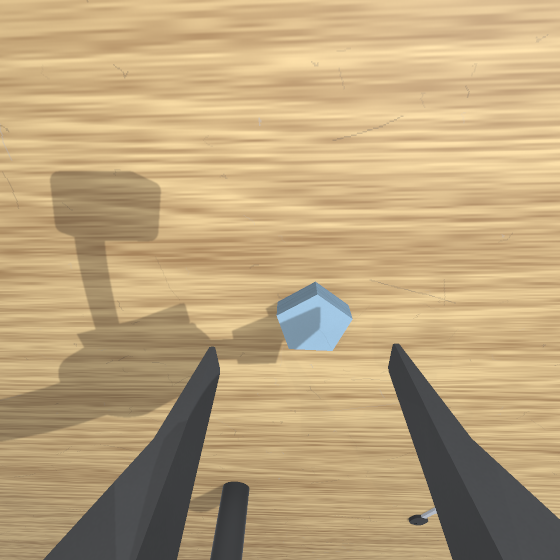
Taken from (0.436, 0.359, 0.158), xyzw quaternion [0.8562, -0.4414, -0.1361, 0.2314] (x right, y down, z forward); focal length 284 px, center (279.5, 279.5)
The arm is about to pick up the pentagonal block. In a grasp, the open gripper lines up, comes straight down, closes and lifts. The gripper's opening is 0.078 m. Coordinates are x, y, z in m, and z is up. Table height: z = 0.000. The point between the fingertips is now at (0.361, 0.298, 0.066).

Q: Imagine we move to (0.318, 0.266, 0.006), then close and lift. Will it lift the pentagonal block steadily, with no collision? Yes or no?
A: No

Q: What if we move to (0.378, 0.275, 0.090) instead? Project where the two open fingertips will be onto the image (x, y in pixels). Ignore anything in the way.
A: (276, 405) and (486, 404)

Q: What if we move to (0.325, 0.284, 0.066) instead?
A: (207, 408) and (356, 407)
